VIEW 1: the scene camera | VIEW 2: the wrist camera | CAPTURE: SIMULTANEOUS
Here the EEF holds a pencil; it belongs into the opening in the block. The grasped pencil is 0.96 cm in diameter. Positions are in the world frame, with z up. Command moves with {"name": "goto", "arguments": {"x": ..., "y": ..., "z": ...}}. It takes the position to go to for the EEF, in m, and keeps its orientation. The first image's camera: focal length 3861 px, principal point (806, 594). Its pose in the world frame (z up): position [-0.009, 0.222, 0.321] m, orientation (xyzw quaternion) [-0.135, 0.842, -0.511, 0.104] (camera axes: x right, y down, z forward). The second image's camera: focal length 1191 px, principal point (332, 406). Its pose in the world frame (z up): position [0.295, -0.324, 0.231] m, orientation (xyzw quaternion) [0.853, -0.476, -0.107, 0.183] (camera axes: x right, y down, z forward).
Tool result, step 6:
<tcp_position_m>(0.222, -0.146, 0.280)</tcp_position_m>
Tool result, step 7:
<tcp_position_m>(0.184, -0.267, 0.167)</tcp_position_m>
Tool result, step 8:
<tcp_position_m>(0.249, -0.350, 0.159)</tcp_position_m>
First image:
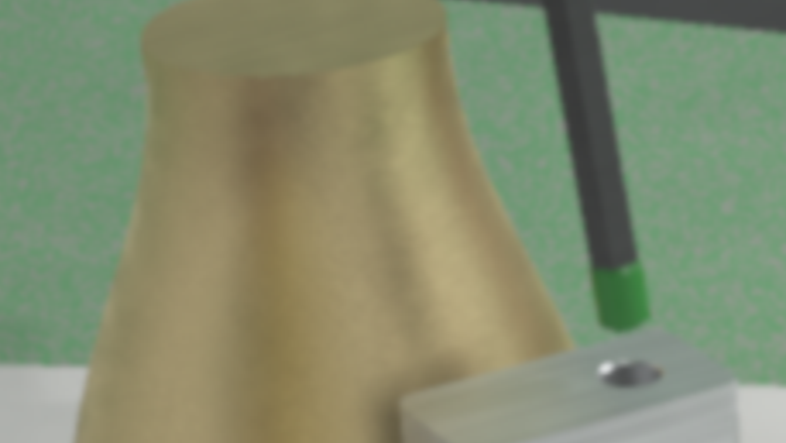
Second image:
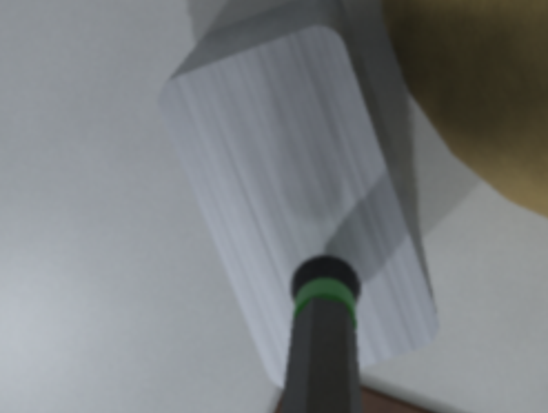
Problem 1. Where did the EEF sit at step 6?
(0.222, -0.146, 0.280)
